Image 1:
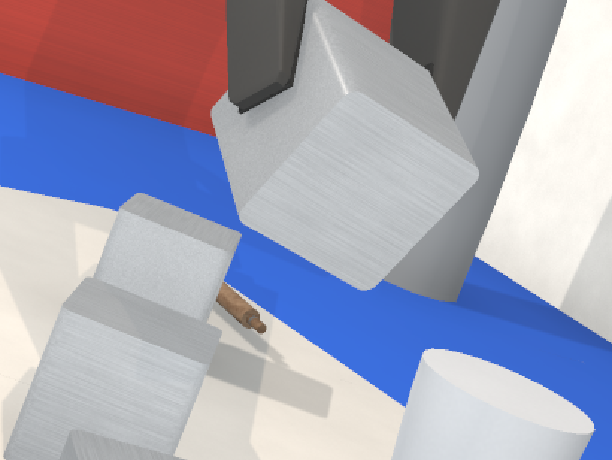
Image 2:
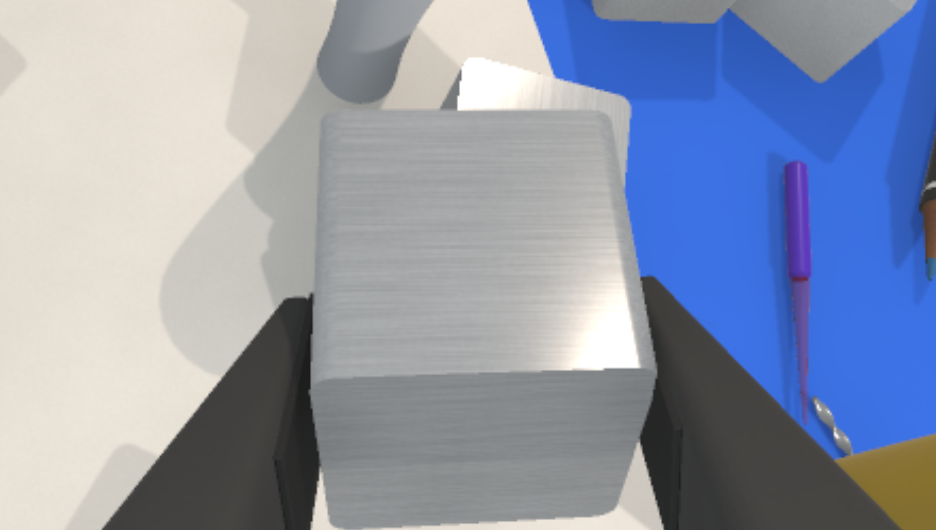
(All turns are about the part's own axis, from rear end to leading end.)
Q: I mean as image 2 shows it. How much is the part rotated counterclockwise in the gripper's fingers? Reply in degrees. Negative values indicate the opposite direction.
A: -4

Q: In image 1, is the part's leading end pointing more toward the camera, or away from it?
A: Toward

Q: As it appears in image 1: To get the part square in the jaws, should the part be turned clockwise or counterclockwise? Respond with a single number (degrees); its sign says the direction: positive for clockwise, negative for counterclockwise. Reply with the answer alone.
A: 4
